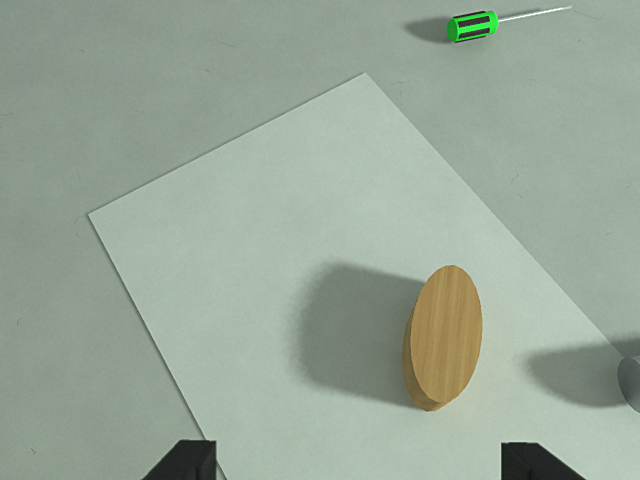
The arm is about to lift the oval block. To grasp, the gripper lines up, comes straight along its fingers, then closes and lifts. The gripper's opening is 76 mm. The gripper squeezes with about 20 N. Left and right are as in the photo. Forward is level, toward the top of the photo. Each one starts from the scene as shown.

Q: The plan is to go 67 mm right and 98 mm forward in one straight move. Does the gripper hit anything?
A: No

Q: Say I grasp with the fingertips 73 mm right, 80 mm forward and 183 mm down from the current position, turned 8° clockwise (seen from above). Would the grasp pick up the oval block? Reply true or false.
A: true

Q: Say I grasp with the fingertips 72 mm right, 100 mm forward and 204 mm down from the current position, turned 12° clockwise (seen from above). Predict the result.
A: It's held firmly, and lifts cleanly.

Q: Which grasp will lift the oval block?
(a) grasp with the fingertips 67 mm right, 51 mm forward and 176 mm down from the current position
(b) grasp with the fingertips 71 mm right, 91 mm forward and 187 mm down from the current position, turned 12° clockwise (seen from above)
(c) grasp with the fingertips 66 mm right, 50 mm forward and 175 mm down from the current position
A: (b)

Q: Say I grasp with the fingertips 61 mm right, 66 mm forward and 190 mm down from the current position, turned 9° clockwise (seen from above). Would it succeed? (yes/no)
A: yes

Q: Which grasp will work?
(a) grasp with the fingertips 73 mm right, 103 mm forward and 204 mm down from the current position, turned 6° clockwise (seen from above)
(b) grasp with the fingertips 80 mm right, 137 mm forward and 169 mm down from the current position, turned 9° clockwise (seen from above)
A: (a)

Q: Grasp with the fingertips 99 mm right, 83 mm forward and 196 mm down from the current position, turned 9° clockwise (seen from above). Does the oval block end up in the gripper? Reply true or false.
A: false

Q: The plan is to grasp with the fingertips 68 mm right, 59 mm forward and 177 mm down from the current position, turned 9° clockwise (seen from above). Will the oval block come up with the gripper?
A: No.

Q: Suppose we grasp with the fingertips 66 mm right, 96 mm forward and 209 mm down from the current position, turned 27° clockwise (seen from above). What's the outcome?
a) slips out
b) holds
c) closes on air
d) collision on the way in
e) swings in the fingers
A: b
